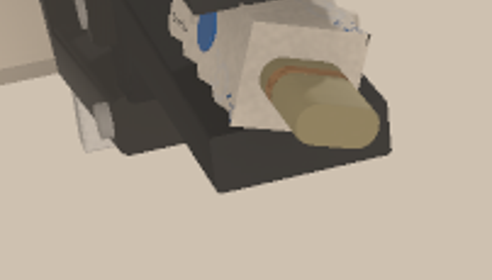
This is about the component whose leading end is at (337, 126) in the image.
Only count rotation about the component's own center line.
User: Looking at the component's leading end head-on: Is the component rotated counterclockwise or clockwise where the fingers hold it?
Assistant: Clockwise
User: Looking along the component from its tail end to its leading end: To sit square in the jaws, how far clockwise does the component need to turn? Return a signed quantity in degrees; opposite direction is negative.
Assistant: 19
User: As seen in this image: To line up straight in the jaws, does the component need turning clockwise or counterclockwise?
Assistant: Counterclockwise
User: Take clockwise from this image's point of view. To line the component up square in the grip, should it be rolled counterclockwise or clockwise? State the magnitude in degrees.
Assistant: Counterclockwise, 19 deg
